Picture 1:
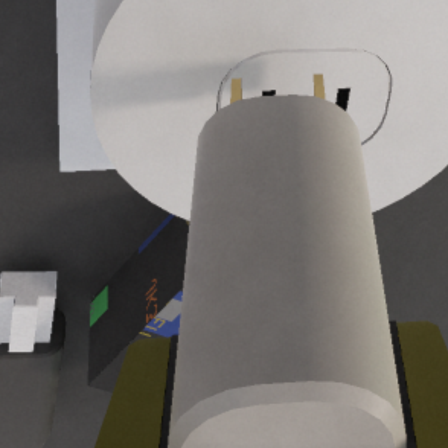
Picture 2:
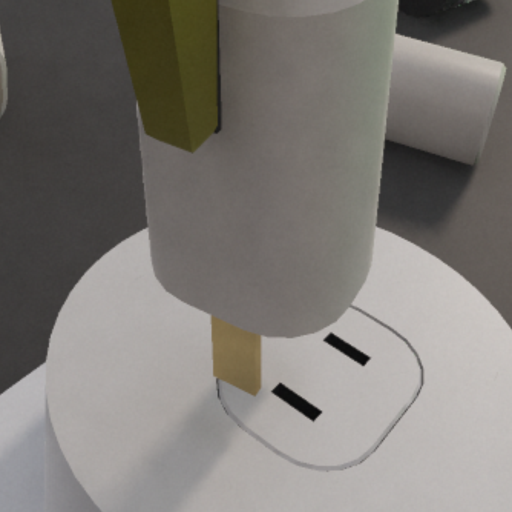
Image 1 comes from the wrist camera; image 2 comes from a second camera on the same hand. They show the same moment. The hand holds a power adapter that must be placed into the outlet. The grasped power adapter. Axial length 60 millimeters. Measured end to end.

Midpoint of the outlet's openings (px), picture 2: x=322, y=374
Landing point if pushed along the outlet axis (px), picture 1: x=274, y=73
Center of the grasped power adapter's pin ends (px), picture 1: x=278, y=91

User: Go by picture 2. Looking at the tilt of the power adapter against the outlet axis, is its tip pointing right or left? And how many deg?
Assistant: 6° right

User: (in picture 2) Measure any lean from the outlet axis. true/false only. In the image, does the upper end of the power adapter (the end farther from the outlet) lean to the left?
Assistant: true
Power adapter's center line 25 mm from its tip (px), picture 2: x=261, y=210
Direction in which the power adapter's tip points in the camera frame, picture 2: [0.00, 0.83, 0.55]
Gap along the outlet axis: 4 mm
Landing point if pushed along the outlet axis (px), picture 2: x=257, y=371

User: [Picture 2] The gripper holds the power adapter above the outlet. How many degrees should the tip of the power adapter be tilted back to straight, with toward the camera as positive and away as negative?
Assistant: +6°

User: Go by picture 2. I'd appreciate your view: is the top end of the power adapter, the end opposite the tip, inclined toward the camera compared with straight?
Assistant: Yes
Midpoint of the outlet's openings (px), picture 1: x=304, y=105
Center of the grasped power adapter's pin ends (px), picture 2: x=261, y=348

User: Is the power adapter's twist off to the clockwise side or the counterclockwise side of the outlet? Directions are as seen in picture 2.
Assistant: counterclockwise

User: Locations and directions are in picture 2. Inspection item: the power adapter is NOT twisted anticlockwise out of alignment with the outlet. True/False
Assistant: False

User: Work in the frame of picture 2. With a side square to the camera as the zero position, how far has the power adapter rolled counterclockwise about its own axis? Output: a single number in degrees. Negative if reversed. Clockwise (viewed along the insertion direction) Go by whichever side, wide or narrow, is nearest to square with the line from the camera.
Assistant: -29

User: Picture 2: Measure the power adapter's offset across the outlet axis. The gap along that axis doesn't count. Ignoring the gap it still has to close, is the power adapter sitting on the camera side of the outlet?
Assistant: Yes

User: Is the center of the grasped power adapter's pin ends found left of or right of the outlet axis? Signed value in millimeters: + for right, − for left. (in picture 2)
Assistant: -9

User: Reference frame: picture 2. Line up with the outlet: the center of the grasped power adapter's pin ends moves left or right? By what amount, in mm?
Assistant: 9 mm right
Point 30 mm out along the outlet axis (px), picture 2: x=362, y=201
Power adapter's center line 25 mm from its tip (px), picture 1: x=281, y=209
